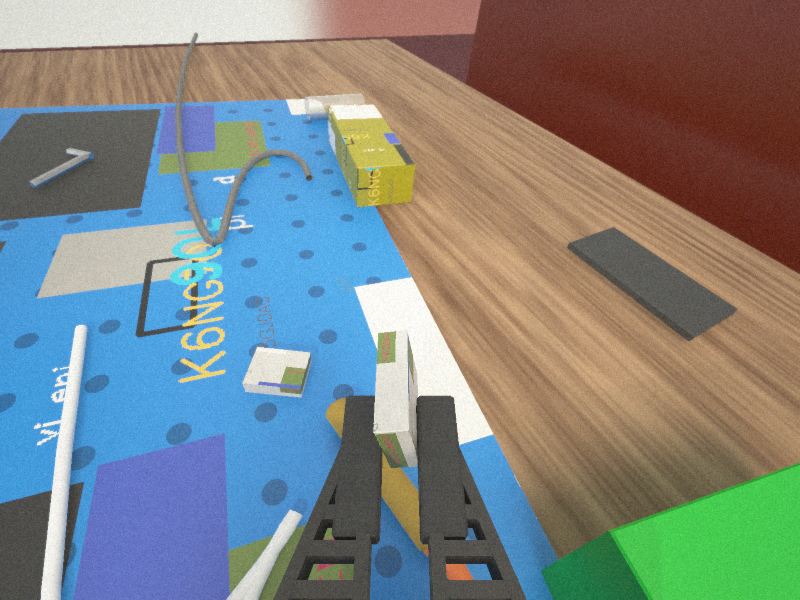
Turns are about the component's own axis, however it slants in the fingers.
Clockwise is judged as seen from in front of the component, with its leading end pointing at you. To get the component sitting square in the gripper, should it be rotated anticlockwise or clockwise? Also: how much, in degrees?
anticlockwise, 9 degrees
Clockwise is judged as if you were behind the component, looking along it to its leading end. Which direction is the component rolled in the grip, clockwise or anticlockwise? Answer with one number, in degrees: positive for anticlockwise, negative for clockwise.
9
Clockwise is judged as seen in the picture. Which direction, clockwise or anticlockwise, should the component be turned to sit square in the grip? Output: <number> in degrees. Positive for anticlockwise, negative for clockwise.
-9
